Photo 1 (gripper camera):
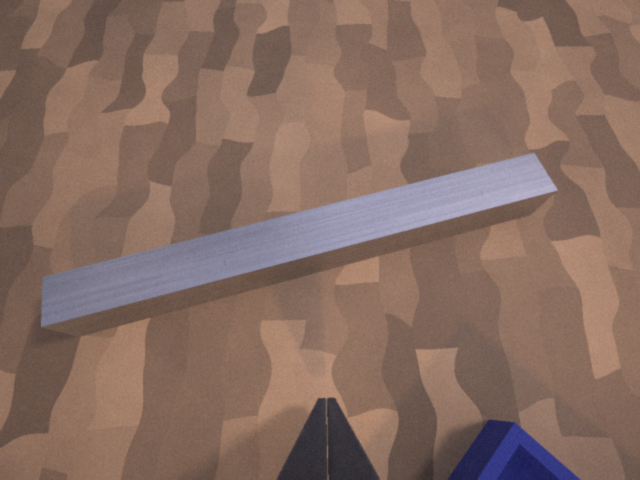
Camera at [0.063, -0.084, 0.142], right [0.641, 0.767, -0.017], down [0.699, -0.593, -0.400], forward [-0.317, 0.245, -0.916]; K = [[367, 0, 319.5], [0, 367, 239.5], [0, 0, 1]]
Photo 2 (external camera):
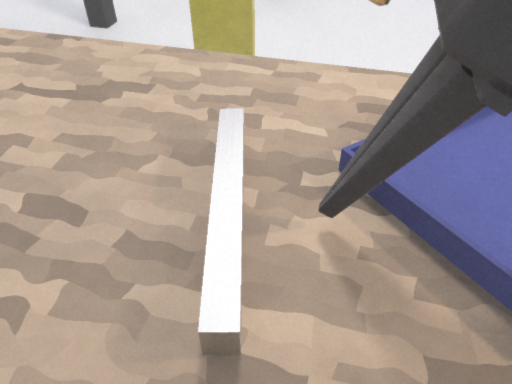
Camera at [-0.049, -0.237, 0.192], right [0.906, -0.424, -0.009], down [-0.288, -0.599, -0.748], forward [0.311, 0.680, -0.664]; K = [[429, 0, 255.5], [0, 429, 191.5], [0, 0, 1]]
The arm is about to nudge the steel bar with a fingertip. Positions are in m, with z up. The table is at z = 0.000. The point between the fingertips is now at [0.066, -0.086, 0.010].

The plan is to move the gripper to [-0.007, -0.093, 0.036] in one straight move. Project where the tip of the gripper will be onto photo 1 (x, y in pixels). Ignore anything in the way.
[163, 235]

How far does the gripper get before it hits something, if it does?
All the way

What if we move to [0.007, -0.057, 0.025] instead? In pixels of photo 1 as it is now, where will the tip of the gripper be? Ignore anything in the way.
[282, 216]

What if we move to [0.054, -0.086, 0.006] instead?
[303, 380]
